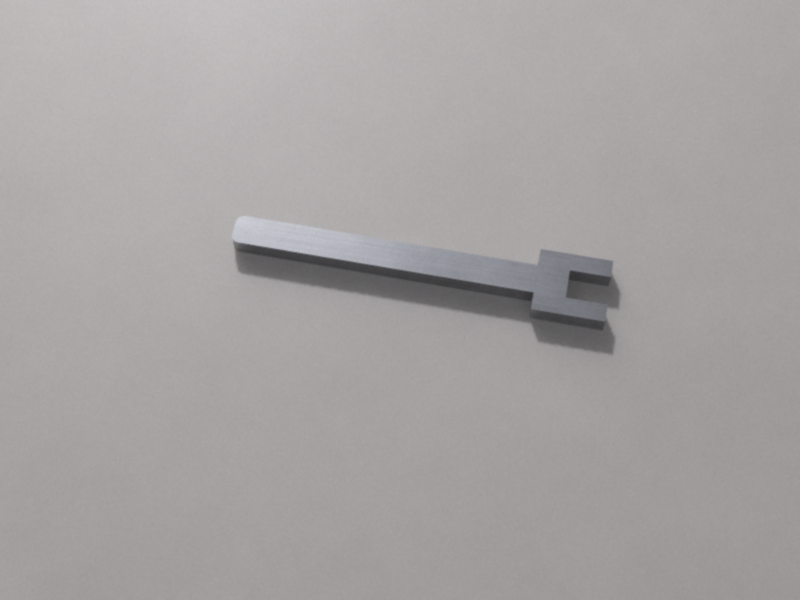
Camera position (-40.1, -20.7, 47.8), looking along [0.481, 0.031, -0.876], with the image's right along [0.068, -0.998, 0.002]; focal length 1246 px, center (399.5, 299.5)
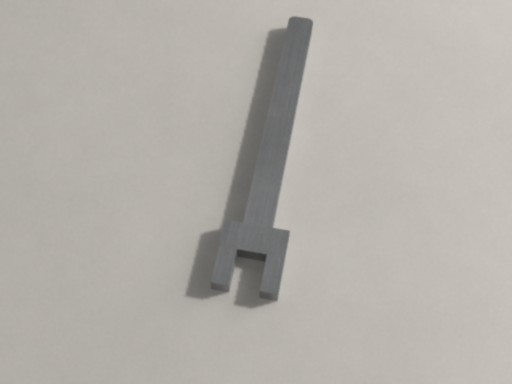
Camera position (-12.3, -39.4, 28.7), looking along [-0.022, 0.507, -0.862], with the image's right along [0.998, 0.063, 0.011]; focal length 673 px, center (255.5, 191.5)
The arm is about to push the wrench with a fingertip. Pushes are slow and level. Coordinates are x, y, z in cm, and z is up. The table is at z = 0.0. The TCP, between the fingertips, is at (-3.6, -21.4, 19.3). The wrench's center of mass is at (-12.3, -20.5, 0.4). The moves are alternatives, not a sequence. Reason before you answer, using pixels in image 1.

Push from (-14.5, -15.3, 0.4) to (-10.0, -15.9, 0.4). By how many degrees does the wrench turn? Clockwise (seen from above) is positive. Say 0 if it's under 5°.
Center of mass: (436, 266)
Path: (315, 303) to (337, 216)
Looking along the push, its line passes 4.8 cm left of the center of mass.
Pushing on the left turns it clockwise.
Answer: 23

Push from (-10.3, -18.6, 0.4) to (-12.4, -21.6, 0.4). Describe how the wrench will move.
Center of mass: (436, 266)
Path: (396, 225) to (462, 269)
Looking along the push, its line passes 0.6 cm left of the center of mass.
The fingertip meets that side 62° from head-on, so it slides along it, and the force ends up near the center of mass.
Answer: It slides along with almost no turn.
